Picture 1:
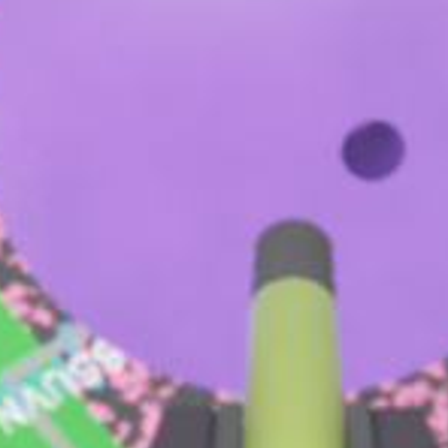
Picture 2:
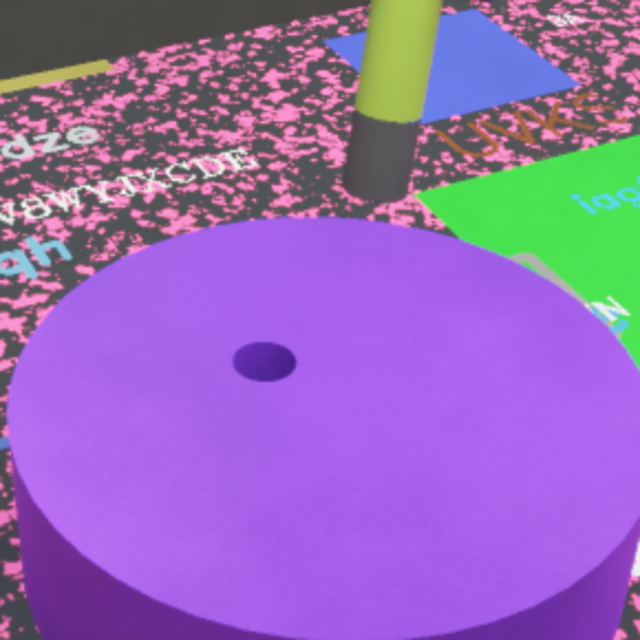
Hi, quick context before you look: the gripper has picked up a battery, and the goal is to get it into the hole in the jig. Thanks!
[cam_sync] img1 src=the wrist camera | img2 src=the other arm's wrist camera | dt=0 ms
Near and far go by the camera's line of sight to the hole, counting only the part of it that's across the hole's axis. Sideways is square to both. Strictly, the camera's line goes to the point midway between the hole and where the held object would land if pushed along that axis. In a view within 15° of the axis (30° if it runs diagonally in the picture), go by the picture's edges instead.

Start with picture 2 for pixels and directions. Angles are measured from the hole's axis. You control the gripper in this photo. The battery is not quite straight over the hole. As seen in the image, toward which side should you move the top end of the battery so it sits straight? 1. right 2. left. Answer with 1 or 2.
2
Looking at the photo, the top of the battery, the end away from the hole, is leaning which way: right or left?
right
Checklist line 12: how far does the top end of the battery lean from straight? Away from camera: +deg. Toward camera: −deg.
10.9°
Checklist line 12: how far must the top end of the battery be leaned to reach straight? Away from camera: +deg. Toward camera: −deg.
-10.9°
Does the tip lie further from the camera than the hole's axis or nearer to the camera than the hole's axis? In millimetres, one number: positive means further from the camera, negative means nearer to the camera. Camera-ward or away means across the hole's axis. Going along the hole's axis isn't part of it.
2.6
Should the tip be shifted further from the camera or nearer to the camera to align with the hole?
nearer
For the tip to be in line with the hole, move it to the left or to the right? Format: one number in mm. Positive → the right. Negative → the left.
-16.3
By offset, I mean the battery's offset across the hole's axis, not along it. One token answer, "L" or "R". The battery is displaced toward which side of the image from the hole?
R
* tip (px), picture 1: x=293, y=249
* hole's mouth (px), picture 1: x=373, y=150
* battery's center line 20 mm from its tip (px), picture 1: x=293, y=349
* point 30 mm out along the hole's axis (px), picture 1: x=409, y=217
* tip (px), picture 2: x=374, y=192
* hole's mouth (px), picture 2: x=264, y=361
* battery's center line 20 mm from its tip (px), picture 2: x=395, y=70
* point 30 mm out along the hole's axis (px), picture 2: x=269, y=213
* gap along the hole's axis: 33.3 mm
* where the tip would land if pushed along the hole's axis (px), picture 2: x=360, y=357
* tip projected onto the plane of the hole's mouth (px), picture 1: x=276, y=169
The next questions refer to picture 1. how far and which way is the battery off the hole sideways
16.3 mm left
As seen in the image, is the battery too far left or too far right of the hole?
Too far left
